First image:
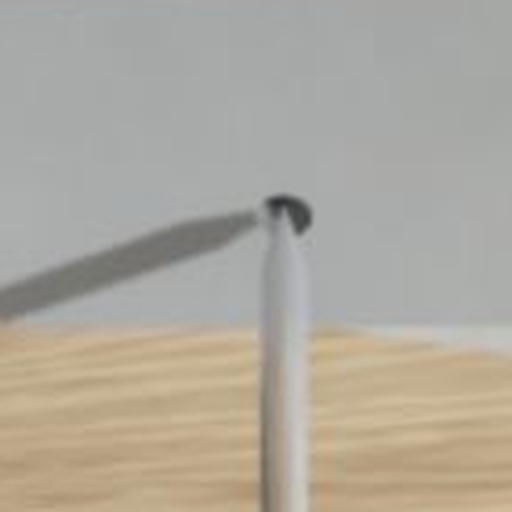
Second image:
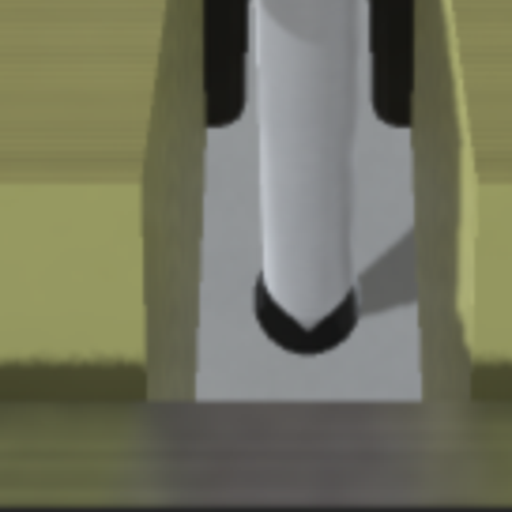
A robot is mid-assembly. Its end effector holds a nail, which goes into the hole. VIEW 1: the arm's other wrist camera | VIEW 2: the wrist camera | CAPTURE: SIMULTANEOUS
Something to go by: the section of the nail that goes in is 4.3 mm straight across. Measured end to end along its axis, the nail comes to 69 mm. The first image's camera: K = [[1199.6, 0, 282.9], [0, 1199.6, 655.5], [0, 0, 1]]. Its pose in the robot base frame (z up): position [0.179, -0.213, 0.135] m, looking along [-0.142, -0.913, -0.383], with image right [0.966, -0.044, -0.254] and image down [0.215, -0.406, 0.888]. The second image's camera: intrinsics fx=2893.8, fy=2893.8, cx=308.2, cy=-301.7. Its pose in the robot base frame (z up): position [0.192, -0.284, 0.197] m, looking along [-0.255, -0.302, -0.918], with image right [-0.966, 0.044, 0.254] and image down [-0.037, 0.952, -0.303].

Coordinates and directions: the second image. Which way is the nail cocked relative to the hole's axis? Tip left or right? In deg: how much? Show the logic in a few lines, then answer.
Tip at (308, 323)
30 mm back along its center line: (308, 40)
If it were straight, that would be at (332, 249)
The difference has a component of 22.3 px left
At about 24.82 px/mm, that's 22.3 / 24.82 = 0.9 mm
Its tail end leans asin(0.9 / 30) = 2° that way, so its tip points right
Final answer: Right, 2 degrees
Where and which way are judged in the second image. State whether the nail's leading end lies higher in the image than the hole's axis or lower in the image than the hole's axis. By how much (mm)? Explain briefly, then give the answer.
Tip at (308, 323), hole at (307, 299)
Gap along the axis ≈ 0.2 mm
Pushed straight in, it lands at (308, 324)
Its miss has a component of 24.7 px down in the image
Scale that way ≈ 20.5 px/mm
Offset = 24.7 / 20.5 = 1.2 mm
Final answer: Lower, 1.2 mm
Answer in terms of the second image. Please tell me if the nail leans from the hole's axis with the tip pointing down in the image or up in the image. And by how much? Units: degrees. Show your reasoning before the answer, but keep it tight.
Tip at (308, 323)
30 mm back along its center line: (308, 40)
If it were straight, that would be at (332, 249)
The difference has a component of 213.9 px up in the image
At about 24.82 px/mm, that's 213.9 / 24.82 = 8.6 mm
Its tail end leans asin(8.6 / 30) = 17° that way, so its tip points down in the image
Final answer: Down, 17 degrees
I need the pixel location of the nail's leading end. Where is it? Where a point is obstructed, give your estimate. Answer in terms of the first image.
(283, 209)
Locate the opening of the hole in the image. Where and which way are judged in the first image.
(283, 217)
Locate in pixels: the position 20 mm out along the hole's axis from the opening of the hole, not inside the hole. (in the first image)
(276, 393)
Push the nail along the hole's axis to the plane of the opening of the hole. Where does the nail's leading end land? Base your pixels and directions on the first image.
(283, 207)
